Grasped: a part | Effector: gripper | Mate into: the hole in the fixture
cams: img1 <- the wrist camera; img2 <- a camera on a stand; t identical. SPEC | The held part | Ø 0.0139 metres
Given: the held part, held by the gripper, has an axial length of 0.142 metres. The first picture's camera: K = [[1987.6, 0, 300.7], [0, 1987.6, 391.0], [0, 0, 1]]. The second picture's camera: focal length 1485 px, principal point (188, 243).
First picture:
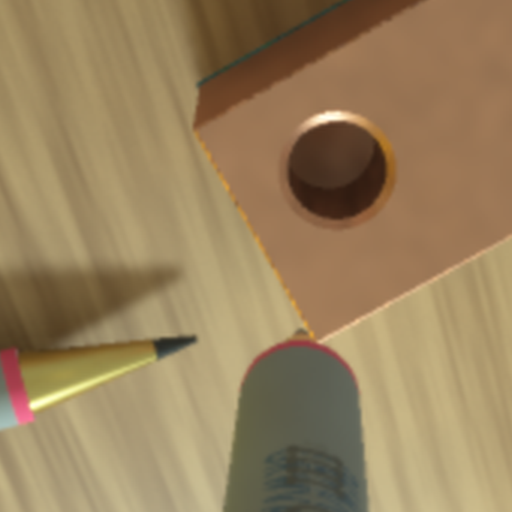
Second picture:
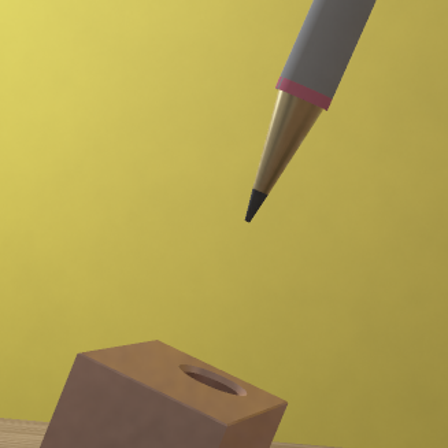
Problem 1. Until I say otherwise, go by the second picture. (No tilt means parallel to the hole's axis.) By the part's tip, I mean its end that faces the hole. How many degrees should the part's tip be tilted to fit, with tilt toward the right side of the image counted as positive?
2°
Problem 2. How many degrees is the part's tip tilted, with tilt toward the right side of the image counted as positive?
-2°
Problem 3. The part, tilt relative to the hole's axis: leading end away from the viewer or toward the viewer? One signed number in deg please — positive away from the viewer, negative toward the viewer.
-1
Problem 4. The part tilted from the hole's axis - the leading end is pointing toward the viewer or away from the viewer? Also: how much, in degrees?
Toward, 1°
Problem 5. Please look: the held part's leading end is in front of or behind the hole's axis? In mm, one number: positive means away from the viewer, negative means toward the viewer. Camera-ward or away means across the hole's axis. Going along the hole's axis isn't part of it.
15.5
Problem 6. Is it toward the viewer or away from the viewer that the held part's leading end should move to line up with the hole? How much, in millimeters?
Toward, 15.5 mm
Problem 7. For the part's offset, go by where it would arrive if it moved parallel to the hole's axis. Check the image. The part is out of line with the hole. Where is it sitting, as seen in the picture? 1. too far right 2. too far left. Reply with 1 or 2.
2
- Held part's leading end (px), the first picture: (301, 333)
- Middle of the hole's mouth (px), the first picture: (337, 171)
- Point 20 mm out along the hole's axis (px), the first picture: (344, 194)
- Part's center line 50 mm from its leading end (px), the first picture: (298, 441)
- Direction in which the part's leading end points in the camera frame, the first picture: [0.01, -0.26, 0.97]
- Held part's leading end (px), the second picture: (247, 221)
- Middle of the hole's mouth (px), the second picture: (213, 379)
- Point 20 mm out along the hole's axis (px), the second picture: (244, 302)
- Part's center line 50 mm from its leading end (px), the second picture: (330, 32)
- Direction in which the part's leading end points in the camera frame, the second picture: [-0.40, 0.91, 0.10]
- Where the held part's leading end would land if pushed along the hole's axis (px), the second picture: (191, 357)
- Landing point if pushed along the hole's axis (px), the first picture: (293, 276)
